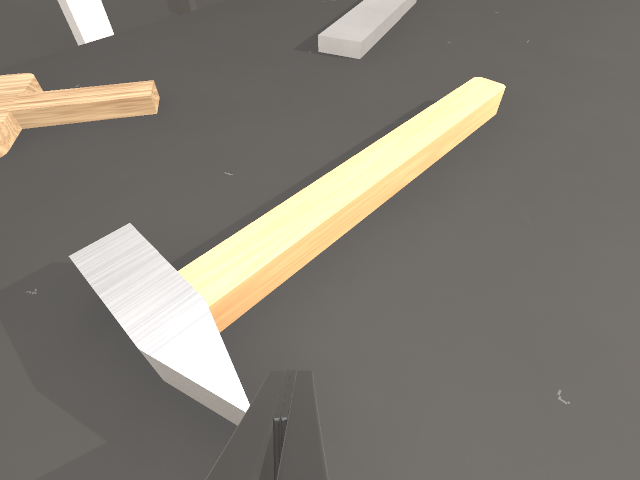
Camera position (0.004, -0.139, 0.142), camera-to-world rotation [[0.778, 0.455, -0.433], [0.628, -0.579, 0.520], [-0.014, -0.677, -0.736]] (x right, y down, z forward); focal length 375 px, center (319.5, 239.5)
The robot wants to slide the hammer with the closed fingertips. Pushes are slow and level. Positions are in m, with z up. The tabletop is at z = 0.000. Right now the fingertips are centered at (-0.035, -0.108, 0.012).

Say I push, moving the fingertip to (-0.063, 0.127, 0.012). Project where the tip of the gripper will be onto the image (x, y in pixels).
(485, 101)

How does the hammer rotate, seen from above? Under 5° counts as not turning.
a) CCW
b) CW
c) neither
c

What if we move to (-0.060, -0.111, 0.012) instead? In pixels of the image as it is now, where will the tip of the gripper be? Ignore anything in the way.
(235, 354)
